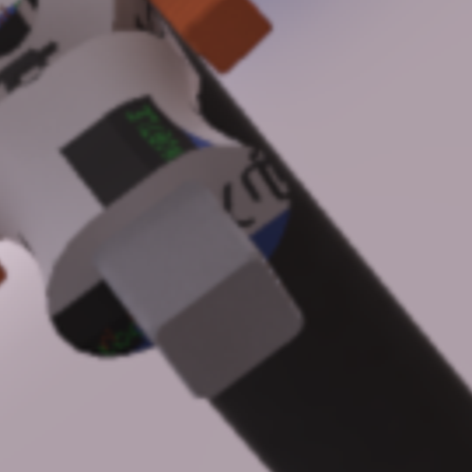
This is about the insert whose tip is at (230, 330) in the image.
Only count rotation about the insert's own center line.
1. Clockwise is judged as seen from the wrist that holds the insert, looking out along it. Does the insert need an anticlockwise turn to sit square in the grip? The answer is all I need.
no
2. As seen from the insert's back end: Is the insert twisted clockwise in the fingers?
no
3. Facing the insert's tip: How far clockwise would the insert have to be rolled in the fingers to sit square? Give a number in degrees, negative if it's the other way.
-9
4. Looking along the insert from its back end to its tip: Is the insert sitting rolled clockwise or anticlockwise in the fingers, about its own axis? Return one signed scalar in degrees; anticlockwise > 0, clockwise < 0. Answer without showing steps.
9
